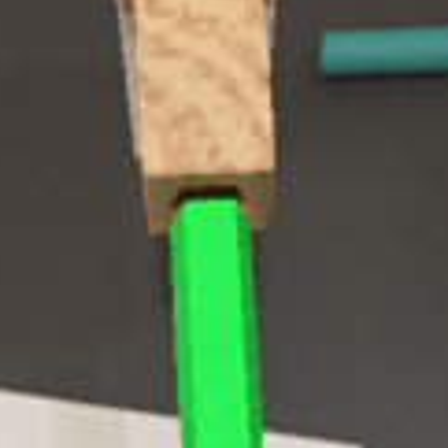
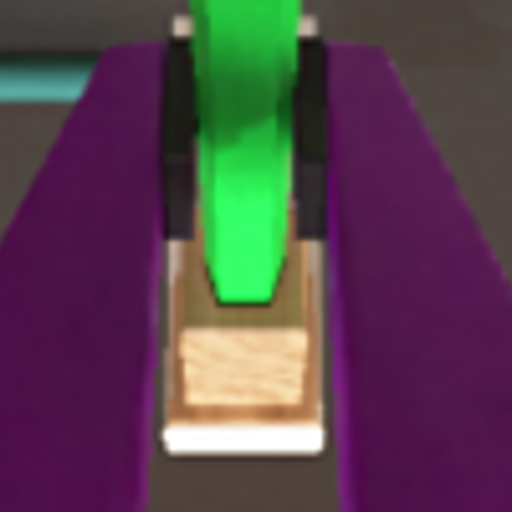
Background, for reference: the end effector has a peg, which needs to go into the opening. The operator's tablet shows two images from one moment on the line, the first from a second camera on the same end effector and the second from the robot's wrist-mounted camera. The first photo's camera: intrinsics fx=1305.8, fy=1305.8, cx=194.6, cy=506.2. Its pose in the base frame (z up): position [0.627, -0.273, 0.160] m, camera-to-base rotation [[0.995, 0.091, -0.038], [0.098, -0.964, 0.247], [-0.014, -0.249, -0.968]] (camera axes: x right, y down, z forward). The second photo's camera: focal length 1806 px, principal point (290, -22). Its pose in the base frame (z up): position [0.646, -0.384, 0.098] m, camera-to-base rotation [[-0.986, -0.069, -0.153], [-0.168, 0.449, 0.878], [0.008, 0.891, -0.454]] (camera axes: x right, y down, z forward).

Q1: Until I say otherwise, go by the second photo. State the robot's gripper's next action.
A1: It's lined up and straight, so push it straight in.
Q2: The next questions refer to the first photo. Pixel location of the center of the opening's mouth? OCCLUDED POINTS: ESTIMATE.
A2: (209, 204)
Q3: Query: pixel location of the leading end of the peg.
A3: (209, 215)
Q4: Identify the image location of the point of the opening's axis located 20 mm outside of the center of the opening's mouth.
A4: (219, 395)
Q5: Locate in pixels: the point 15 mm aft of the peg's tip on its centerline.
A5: (217, 358)
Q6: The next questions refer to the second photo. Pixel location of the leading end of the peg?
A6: (244, 267)
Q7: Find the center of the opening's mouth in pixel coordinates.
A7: (244, 270)
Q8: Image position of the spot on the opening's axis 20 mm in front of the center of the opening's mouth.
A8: (244, 201)
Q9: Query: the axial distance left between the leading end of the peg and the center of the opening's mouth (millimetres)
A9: 1.3
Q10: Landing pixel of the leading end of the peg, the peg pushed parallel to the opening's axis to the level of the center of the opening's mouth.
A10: (244, 271)
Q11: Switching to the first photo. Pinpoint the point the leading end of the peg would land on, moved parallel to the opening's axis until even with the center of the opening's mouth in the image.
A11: (208, 203)
